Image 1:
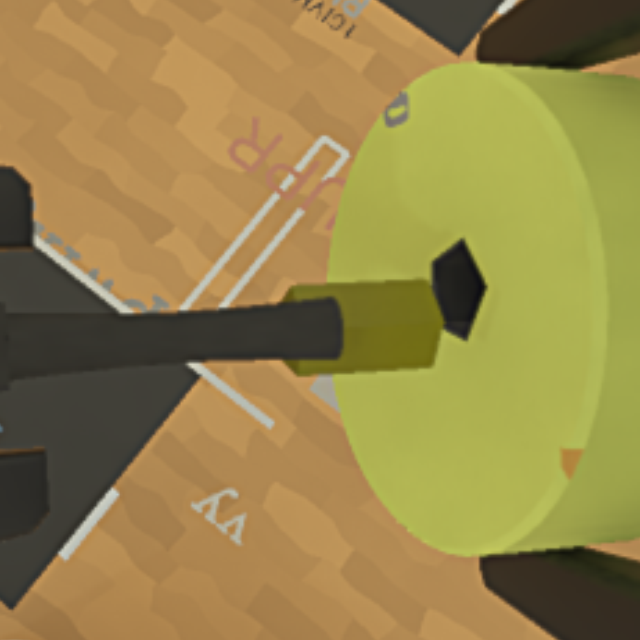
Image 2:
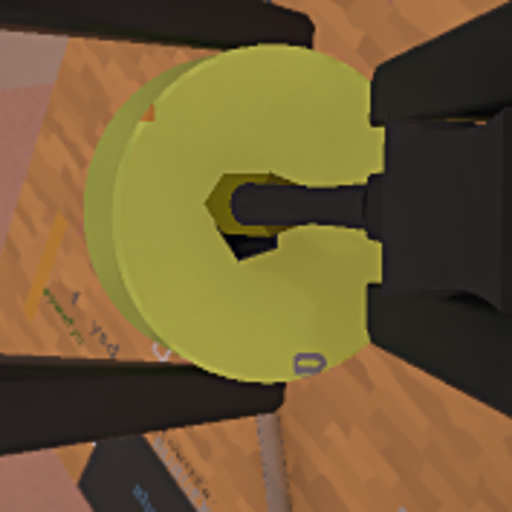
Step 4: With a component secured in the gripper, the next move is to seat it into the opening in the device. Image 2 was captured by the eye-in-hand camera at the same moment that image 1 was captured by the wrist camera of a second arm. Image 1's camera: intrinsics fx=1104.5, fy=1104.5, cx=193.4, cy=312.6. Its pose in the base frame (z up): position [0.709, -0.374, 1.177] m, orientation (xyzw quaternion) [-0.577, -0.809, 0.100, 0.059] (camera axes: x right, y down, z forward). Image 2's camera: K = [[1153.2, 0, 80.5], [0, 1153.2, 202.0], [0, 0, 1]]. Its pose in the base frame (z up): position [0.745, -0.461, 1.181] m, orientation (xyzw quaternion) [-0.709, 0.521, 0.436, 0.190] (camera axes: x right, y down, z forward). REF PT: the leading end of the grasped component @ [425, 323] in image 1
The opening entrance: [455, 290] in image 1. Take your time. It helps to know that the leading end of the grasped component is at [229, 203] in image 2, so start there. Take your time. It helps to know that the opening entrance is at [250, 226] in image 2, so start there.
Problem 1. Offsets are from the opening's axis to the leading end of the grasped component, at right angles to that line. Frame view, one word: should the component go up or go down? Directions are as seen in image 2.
down
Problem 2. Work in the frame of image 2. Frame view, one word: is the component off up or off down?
up
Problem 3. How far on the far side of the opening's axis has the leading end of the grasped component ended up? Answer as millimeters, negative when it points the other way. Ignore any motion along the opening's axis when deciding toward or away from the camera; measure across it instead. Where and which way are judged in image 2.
-6.0
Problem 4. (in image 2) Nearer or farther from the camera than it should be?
nearer
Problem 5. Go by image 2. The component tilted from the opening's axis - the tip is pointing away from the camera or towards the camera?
towards
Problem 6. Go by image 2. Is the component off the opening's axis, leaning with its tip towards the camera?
yes
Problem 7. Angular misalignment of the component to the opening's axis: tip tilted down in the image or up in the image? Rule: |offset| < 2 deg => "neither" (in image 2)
down
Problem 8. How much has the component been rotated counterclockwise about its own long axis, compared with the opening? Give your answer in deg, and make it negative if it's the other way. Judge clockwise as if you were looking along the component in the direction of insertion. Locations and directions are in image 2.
0.2
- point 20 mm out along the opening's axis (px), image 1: [258, 290]
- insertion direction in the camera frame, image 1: [0.94, -0.01, 0.34]
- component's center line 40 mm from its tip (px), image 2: [429, 208]
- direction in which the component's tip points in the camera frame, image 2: [-0.37, -0.01, 0.93]
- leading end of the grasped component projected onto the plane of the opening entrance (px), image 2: [211, 201]
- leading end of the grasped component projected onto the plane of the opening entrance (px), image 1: [492, 322]
